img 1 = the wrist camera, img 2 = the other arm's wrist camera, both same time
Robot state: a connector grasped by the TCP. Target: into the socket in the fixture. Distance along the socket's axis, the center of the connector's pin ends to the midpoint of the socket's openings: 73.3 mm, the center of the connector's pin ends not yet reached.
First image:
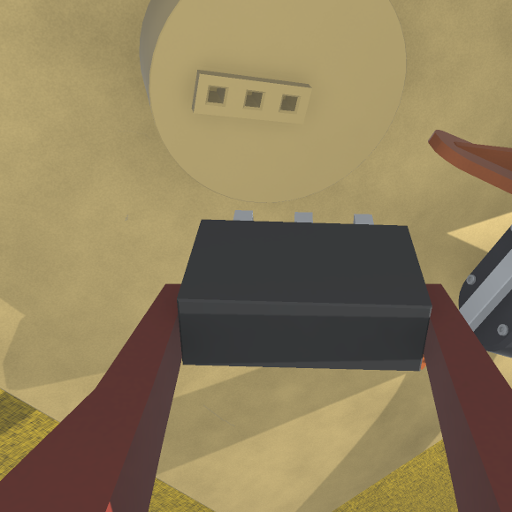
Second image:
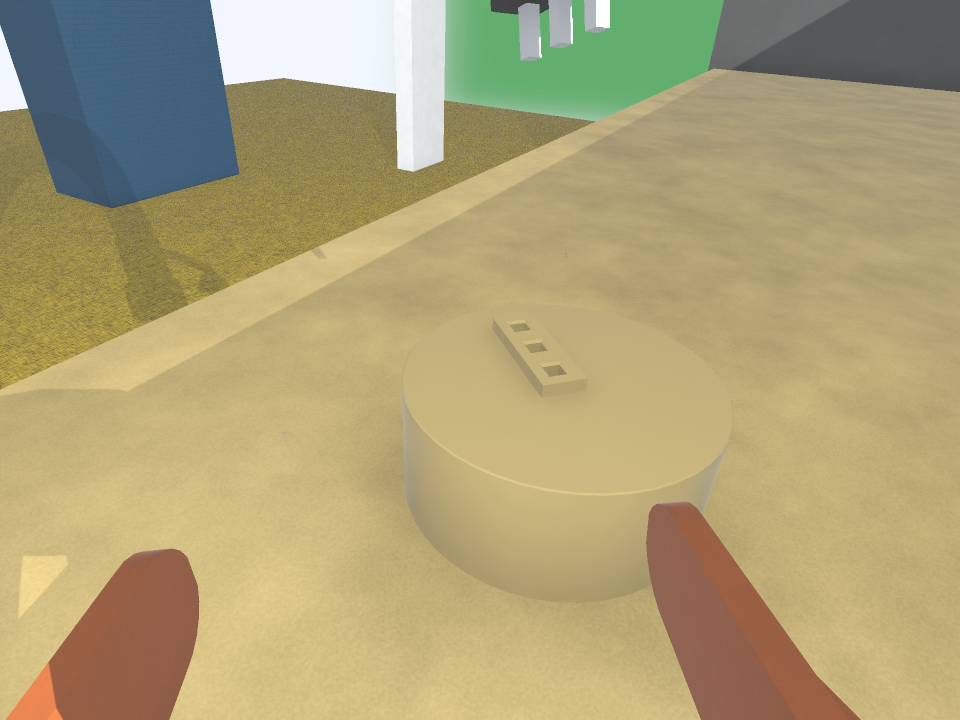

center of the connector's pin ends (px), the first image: (303, 219)
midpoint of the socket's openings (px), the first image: (254, 100)
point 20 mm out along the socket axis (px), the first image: (271, 126)
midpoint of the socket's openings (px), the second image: (536, 345)
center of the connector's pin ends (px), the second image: (561, 45)
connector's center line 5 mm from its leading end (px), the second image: (560, 20)
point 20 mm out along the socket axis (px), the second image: (544, 279)
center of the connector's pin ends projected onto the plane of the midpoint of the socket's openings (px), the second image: (530, 329)
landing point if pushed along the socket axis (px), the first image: (228, 91)
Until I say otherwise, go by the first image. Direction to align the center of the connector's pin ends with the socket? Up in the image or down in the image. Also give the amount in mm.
4.0 mm down
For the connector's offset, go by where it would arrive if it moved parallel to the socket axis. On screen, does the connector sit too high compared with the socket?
Yes
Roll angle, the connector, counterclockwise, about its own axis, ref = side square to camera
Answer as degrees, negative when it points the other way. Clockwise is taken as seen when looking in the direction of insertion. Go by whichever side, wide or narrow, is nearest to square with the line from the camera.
-2
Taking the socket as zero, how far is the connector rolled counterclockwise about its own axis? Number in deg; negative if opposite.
11
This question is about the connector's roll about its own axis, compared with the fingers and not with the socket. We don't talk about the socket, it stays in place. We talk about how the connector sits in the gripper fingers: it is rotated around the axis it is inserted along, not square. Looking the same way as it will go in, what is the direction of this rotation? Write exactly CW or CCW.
CW
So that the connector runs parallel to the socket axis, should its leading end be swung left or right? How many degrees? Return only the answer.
18° left
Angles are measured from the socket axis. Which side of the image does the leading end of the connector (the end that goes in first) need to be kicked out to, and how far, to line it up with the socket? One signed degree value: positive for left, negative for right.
18°
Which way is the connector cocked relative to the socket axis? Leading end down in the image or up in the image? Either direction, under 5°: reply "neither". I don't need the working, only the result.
neither
